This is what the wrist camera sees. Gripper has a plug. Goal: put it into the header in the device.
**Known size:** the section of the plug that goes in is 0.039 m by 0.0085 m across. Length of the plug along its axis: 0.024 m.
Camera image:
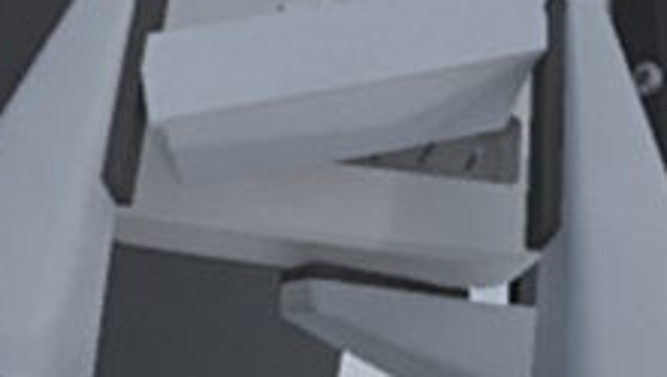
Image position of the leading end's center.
(339, 126)
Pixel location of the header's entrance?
(360, 130)
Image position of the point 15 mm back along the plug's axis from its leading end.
(344, 77)
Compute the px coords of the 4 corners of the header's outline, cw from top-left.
(202, 71), (522, 116), (519, 186), (190, 142)
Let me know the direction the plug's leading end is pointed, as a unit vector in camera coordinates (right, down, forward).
[-0.07, 0.47, 0.88]
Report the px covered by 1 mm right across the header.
8.4
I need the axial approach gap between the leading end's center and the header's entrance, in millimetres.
2.0
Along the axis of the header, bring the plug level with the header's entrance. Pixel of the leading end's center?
(337, 131)
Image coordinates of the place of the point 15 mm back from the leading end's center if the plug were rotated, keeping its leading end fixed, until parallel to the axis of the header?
(355, 79)
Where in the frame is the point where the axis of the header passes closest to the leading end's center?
(362, 124)
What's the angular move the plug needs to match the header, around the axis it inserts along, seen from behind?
18 degrees clockwise
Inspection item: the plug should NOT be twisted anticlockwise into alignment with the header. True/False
True
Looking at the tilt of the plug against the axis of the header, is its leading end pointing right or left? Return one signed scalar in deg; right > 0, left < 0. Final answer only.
+5
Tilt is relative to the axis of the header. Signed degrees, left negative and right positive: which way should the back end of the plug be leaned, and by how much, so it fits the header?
+5°
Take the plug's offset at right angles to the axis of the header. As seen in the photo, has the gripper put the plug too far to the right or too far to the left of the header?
It has put it too far to the left.
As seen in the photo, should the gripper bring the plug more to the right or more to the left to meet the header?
It should bring it more to the right.
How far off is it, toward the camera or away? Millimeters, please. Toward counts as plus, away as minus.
+1.2 mm
